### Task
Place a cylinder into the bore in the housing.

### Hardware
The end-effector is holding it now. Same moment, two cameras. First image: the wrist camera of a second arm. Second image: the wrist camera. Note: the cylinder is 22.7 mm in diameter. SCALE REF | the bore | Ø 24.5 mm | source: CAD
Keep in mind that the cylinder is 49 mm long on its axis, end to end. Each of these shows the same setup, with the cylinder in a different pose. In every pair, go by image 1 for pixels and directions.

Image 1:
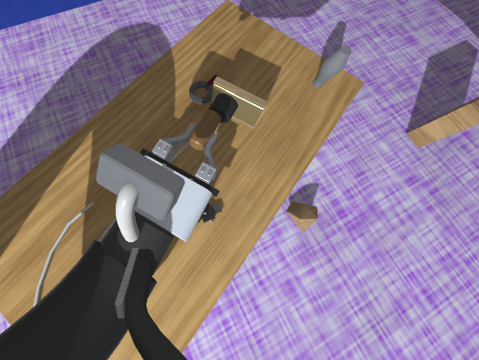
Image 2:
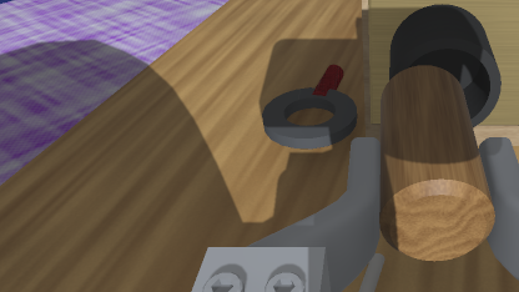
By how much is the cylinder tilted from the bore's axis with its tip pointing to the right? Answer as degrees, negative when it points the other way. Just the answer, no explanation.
-1
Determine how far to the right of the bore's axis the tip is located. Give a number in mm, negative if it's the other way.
-5.5
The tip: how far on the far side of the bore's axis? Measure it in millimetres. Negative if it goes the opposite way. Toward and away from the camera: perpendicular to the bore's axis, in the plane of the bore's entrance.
+3.6
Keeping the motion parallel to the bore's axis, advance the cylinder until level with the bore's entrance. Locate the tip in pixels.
(214, 114)
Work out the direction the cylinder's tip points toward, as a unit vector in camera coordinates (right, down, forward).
[0.48, -0.81, 0.34]

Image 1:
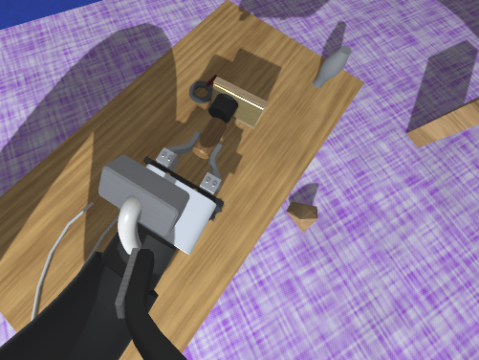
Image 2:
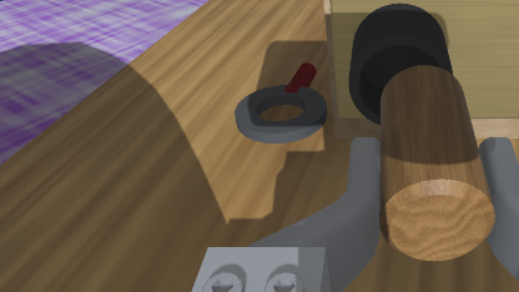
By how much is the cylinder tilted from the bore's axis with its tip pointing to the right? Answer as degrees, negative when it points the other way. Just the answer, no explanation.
0
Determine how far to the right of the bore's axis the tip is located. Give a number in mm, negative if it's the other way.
+5.4
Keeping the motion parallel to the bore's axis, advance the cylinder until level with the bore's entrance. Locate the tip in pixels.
(222, 117)
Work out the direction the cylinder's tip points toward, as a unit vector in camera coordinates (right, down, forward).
[0.50, -0.80, 0.34]

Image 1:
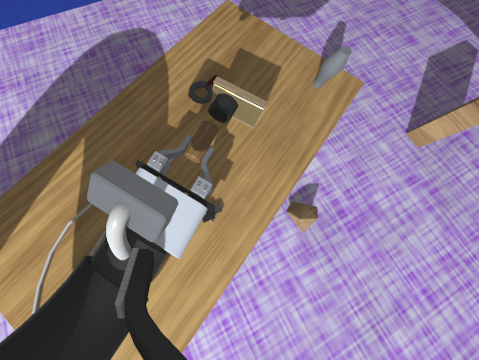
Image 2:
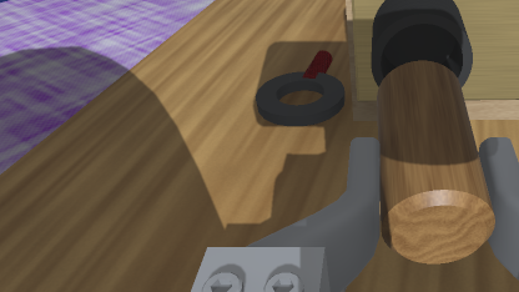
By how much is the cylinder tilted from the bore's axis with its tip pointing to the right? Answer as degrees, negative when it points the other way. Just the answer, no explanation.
-2
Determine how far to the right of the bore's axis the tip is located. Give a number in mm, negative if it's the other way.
-1.7
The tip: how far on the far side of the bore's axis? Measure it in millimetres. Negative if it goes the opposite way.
+1.0
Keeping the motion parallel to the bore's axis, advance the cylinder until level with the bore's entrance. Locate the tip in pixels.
(217, 115)
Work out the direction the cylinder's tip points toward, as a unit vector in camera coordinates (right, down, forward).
[0.48, -0.84, 0.26]

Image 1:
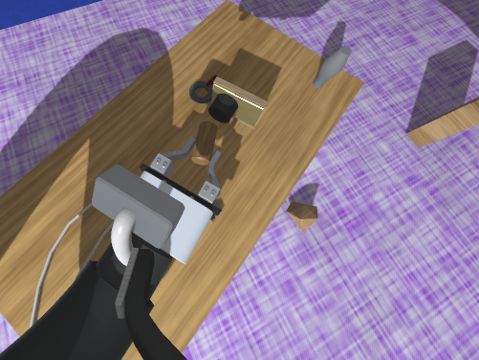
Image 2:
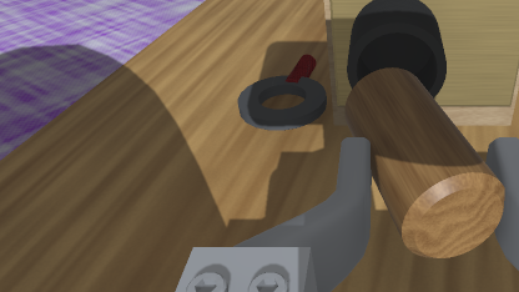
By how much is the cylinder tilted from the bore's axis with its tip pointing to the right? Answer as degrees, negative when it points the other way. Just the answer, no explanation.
-18
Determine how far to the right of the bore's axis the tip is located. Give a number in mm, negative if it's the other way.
-4.0
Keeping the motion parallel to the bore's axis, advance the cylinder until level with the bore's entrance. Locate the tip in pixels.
(215, 114)
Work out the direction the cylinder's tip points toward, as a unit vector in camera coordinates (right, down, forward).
[0.21, -0.90, 0.38]

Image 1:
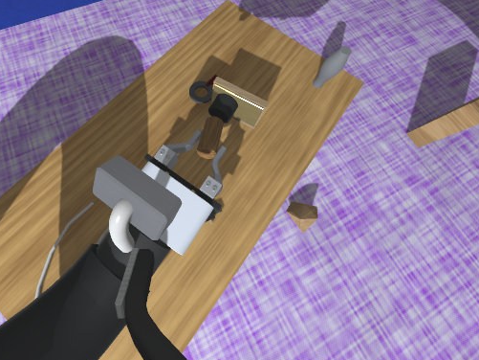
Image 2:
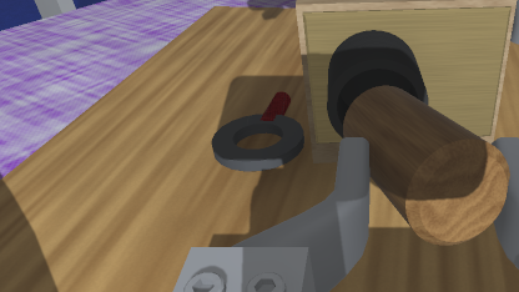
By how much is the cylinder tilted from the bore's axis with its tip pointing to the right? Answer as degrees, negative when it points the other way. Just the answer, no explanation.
-13
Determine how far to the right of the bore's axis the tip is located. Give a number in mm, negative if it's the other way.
-0.1
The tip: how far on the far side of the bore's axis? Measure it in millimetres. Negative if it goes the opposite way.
+0.1
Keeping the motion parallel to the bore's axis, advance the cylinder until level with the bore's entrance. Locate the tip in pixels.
(218, 115)
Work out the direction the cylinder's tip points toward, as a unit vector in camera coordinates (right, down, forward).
[0.24, -0.80, 0.54]
